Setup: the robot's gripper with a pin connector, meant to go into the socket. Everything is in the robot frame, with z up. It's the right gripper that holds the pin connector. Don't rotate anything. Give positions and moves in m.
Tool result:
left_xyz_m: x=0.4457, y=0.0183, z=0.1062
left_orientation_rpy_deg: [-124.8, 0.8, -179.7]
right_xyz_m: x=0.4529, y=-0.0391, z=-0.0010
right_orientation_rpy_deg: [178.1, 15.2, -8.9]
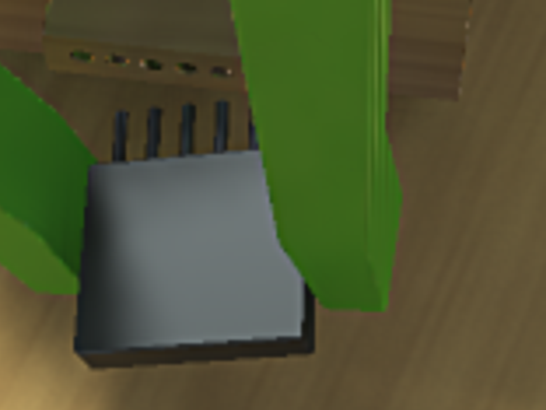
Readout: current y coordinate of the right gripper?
-0.0391 m
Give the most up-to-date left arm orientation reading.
[-124.8, 0.8, -179.7]
